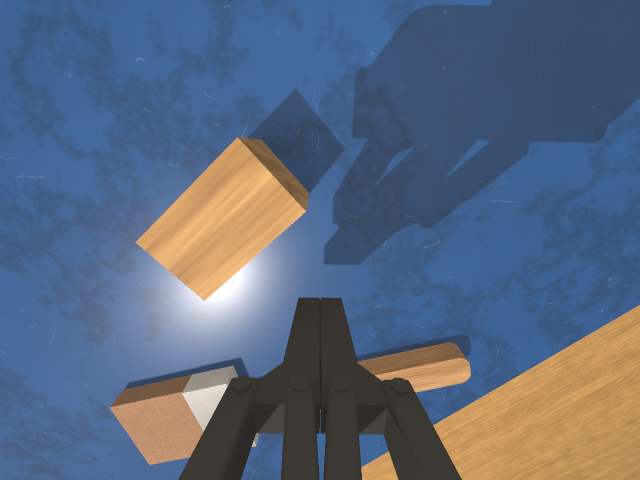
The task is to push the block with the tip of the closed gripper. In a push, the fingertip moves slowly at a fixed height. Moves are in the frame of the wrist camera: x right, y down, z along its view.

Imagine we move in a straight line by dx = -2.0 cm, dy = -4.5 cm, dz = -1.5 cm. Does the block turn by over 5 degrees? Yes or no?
Yes

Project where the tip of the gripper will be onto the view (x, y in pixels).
[265, 198]

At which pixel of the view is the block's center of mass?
[235, 214]
